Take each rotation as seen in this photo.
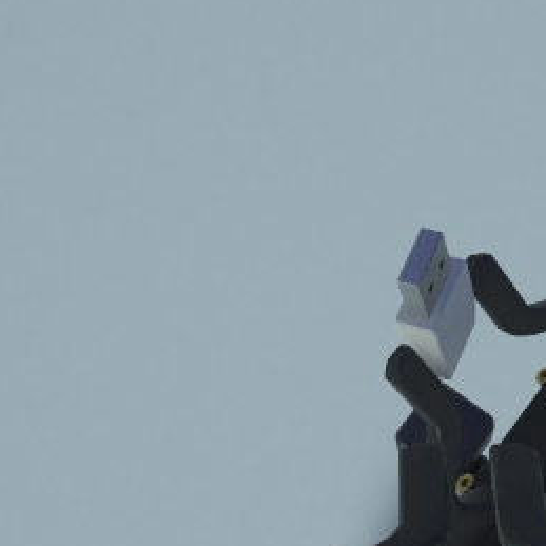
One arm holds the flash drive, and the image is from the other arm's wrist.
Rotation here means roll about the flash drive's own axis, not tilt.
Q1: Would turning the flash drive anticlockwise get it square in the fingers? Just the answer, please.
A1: No
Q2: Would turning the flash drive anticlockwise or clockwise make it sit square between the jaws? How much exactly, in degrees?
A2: Clockwise, 15°
